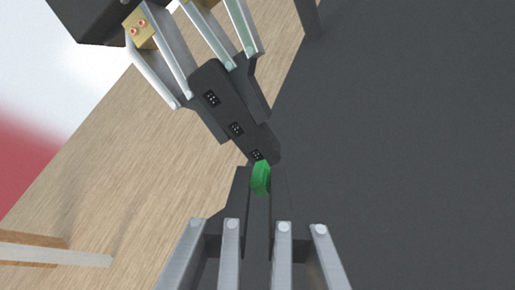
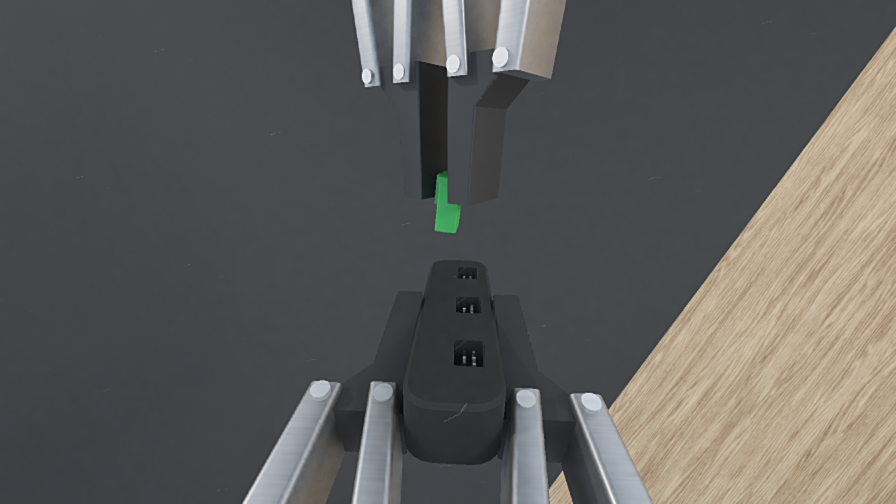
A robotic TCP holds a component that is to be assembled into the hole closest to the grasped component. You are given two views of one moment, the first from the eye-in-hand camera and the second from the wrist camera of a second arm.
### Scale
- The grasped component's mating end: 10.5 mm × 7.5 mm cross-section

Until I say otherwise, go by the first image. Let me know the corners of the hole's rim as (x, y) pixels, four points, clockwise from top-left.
[248, 152], [257, 148], [265, 159], [256, 163]
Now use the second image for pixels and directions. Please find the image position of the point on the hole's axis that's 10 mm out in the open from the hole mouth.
[468, 248]
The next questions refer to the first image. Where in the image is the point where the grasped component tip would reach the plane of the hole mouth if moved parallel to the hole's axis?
[265, 150]
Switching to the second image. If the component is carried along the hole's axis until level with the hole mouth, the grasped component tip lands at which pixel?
[445, 273]
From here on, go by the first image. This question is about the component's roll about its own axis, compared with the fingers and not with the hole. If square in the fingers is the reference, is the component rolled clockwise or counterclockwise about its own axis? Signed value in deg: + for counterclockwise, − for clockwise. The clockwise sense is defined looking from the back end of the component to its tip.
29
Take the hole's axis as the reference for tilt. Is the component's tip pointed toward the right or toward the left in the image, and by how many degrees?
Toward the right, 5°
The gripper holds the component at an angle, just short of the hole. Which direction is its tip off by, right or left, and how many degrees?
Right, 5 degrees
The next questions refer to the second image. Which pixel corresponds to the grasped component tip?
[446, 228]
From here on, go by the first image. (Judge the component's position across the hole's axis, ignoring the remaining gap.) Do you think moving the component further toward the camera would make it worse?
Yes
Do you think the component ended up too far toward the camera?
Yes
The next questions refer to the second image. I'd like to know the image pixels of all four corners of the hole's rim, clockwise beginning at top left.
[457, 267], [477, 267], [478, 279], [457, 278]
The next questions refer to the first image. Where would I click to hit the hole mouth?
[256, 156]
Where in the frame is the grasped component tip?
[263, 166]
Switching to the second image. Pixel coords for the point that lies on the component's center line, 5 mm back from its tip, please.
[448, 215]
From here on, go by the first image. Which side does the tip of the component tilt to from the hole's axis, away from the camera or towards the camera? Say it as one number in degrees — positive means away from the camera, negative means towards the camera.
-1
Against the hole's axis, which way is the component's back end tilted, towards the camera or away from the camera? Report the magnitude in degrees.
away, 1°
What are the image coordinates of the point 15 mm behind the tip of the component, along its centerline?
[259, 183]
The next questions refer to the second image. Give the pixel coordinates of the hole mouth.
[467, 272]
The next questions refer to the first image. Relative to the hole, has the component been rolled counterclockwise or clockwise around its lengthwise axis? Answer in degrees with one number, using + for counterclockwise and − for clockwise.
-6
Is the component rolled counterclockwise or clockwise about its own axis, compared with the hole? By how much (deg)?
clockwise, 6°
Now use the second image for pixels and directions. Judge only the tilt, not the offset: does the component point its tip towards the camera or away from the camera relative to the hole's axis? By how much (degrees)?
away, 3°
